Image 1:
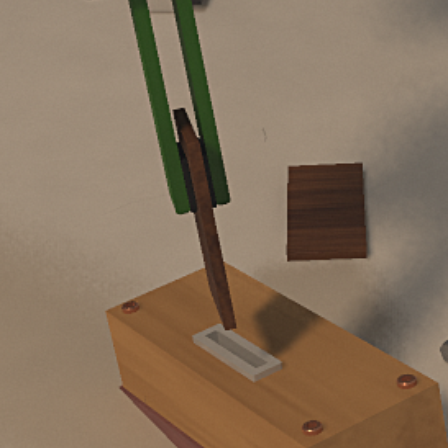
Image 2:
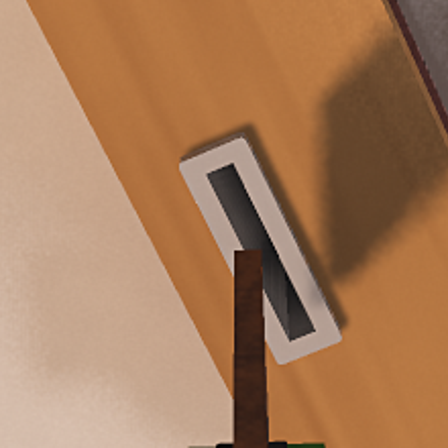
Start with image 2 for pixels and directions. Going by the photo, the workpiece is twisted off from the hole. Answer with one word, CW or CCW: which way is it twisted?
CW
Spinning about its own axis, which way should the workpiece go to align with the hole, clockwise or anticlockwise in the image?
It should go anticlockwise.
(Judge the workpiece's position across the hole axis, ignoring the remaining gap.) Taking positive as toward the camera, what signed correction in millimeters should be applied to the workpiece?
+4.3 mm
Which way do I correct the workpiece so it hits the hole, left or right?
right
